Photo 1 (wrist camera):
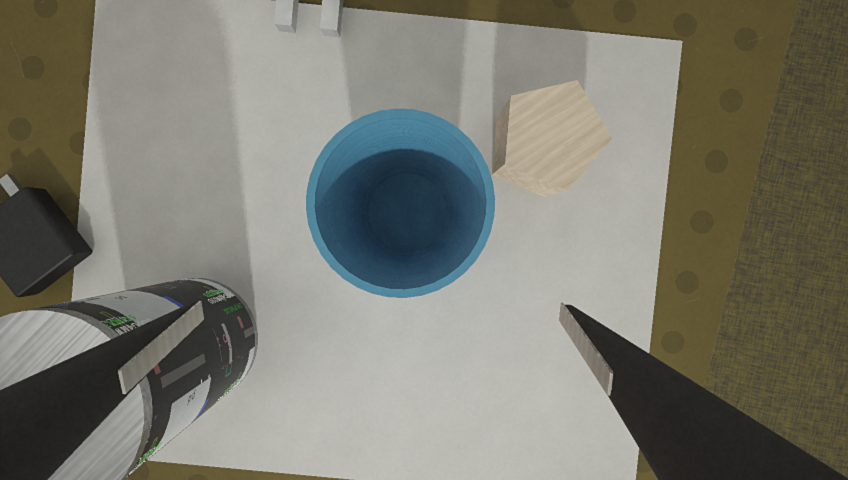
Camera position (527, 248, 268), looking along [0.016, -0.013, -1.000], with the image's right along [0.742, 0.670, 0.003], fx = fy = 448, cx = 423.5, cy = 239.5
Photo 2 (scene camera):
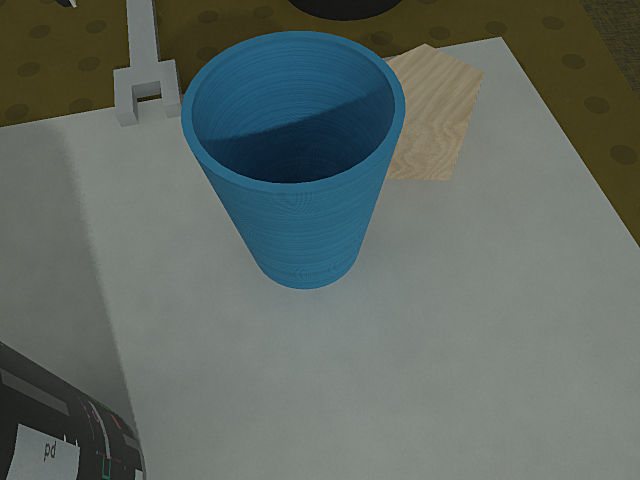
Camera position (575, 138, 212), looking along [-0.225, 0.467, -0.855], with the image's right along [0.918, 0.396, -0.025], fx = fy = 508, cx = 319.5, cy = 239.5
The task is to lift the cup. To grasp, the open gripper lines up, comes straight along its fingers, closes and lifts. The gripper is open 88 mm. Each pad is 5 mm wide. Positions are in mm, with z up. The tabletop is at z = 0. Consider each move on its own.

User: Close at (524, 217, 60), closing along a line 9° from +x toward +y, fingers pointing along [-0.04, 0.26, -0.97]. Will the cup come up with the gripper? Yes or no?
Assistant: No

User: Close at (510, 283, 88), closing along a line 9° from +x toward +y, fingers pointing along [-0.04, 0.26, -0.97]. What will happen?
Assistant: It slips out as the fingers close.

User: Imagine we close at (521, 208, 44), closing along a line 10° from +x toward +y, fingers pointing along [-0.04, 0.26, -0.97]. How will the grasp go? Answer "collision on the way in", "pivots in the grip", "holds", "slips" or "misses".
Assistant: misses

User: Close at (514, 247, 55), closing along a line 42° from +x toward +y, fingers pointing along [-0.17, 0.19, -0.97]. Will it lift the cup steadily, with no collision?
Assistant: Yes.

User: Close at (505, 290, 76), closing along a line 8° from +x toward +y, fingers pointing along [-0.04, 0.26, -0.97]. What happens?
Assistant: It slips out as the fingers close.

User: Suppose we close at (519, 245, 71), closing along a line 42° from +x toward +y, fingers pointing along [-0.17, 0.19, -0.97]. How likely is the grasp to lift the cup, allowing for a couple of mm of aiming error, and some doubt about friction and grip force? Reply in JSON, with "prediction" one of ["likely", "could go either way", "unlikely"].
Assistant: {"prediction": "likely"}

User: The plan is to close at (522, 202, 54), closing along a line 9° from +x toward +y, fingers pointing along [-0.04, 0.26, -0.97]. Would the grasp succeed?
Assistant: No.
